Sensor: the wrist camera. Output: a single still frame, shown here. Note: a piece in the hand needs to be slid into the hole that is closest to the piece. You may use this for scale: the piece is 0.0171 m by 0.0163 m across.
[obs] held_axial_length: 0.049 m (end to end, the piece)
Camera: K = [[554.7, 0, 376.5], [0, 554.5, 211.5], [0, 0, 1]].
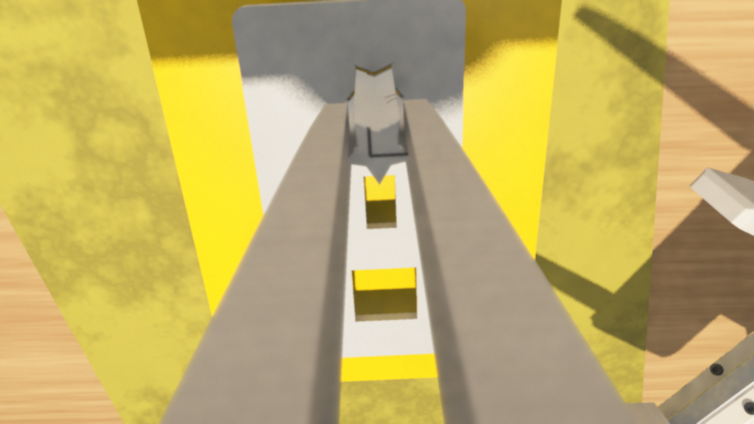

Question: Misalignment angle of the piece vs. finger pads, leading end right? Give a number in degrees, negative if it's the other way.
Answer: 0
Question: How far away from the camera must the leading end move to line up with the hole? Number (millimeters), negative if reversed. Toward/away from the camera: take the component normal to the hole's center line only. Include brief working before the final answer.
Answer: Leading end at (374, 91), hole at (374, 90)
Gap along the axis ≈ 1.6 mm
Pushed straight in, it lands at (374, 90)
Its miss has a component of 0.0 px closer to the camera
Scale that way ≈ 3.17 px/mm
Offset = 0.0 / 3.17 = 0.0 mm
Final answer: 0.0
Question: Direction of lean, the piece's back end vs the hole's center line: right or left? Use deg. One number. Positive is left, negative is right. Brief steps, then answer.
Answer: Leading end at (374, 91)
30 mm back along its center line: (376, 124)
If it were straight, that would be at (376, 124)
The difference has a component of 0.5 px right
At about 3.84 px/mm, that's 0.5 / 3.84 = 0.1 mm
Its back end leans asin(0.1 / 30) = 0° that way
Final answer: 0
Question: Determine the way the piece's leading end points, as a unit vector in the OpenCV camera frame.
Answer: [-0.02, -0.47, 0.88]
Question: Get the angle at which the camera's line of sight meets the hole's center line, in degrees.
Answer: 16
